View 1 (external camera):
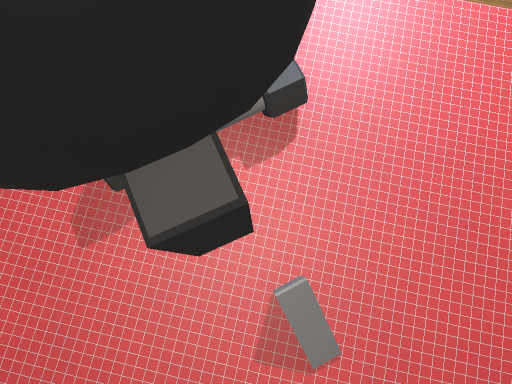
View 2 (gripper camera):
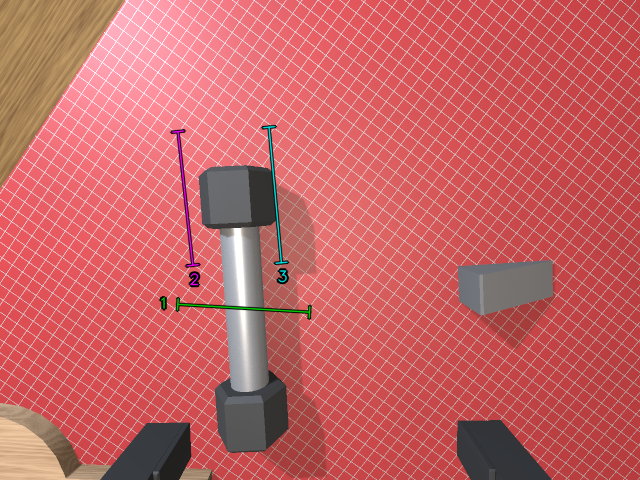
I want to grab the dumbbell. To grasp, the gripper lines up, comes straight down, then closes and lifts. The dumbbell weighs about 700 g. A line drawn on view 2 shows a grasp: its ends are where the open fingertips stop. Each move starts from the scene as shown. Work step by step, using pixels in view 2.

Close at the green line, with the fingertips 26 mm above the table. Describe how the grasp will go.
Open fingertips: (177, 304) and (309, 312)
Way in: clear.
The fingers overlap it by 6 mm from their tips.
They meet a corner or a slope.
That's too steep for friction to hold.
Answer: It slips out of the fingers as they lift.

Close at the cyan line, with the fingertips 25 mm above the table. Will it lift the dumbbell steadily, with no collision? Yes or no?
Open fingertips: (269, 127) and (281, 262)
Way in: clear.
The fingers overlap it by 3 mm from their tips.
They meet a corner or a slope.
That's too steep for friction to hold.
Answer: No
